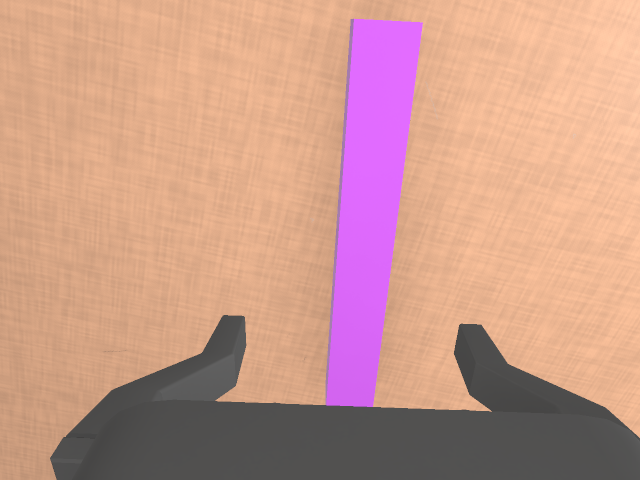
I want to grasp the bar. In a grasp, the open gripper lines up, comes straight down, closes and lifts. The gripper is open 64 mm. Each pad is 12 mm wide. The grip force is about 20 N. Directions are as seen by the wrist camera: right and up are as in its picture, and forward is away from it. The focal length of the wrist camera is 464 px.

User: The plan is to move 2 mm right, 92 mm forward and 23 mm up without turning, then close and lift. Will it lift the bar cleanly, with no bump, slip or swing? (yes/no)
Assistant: yes

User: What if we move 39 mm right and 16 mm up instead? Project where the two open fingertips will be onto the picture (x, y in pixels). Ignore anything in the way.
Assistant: [374, 280] and [585, 287]

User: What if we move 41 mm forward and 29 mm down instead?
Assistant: [262, 383] and [425, 389]
